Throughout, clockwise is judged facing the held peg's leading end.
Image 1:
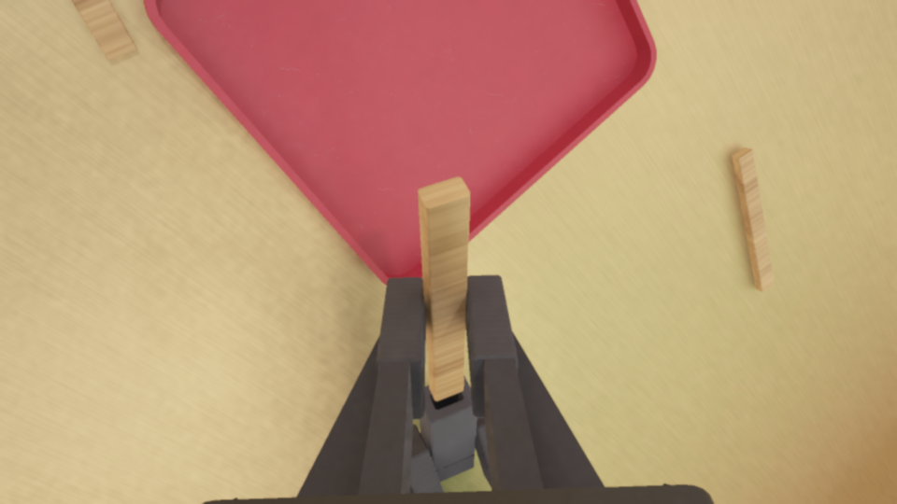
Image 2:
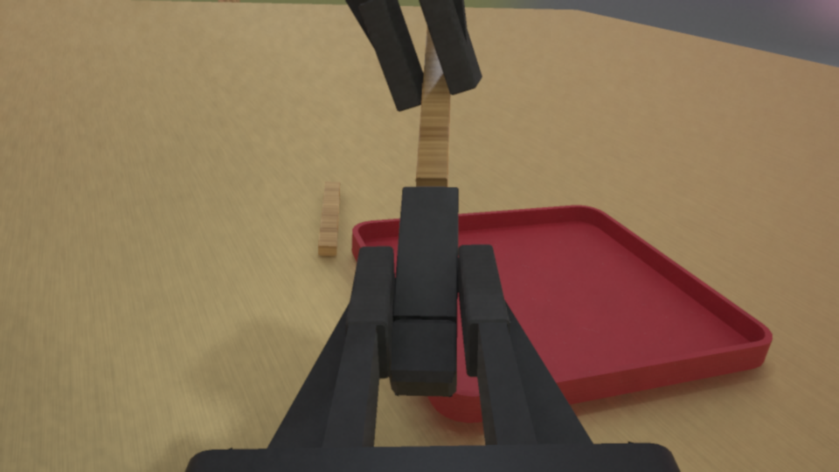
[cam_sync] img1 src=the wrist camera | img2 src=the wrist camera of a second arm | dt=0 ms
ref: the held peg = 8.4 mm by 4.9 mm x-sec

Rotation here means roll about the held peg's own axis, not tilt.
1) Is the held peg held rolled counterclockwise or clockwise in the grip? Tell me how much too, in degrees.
Clockwise, 21.3°
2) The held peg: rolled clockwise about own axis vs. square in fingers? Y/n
Yes
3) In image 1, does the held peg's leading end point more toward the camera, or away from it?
Away
